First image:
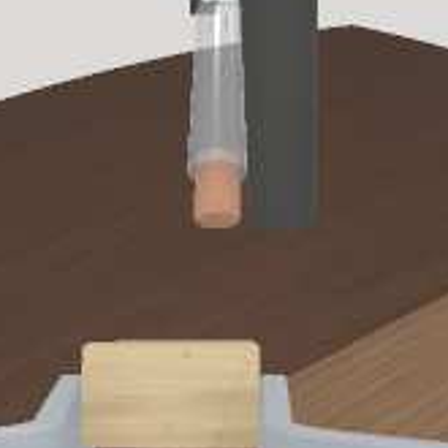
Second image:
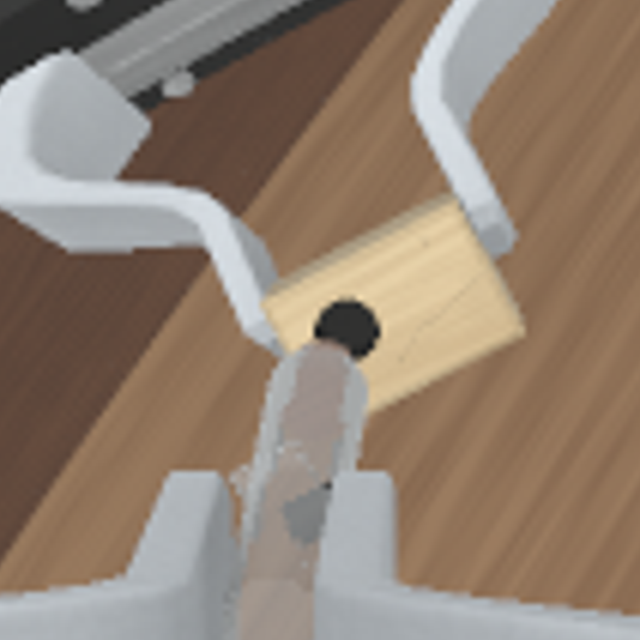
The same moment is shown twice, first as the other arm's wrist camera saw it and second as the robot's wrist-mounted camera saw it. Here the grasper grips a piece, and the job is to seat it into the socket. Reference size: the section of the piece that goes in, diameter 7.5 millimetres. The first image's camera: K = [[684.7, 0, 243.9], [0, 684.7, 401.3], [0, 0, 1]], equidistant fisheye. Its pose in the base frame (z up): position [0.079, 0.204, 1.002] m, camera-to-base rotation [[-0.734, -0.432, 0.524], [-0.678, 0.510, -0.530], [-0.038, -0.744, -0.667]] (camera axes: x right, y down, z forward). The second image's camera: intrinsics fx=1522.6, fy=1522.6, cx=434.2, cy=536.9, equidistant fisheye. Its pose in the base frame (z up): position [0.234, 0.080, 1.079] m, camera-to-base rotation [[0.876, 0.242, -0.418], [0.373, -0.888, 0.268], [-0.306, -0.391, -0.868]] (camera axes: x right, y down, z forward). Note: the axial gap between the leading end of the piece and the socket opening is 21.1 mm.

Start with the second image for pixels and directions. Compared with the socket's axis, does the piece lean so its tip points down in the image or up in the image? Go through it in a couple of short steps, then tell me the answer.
Tip at [322, 373]
50 mm back along its center line: [289, 546]
If it were straight, that would be at [271, 527]
The difference has a component of 19.1 px down in the image
At about 12.77 px/mm, that's 19.1 / 12.77 = 1.5 mm
Its tail end leans asin(1.5 / 50) = 2° that way, so its tip points up in the image
Final answer: up

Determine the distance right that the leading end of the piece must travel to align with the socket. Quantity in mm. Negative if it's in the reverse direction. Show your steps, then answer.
Tip at [322, 373], socket at [347, 331]
Gap along the axis ≈ 21.1 mm
Pushed straight in, it lands at [335, 332]
Its miss has a component of 11.5 px left
Scale that way ≈ 8.42 px/mm
Offset = 11.5 / 8.42 = 1.4 mm
Final answer: 1.4
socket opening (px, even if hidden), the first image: [208, 347]
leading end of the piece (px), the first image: [217, 220]
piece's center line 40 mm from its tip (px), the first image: [218, 28]
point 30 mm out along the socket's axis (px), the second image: [328, 391]
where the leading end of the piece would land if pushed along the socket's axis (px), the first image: [216, 347]

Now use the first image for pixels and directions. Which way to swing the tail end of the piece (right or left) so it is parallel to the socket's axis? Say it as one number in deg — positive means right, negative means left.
0

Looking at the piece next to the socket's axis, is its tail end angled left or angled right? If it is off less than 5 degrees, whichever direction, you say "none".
none
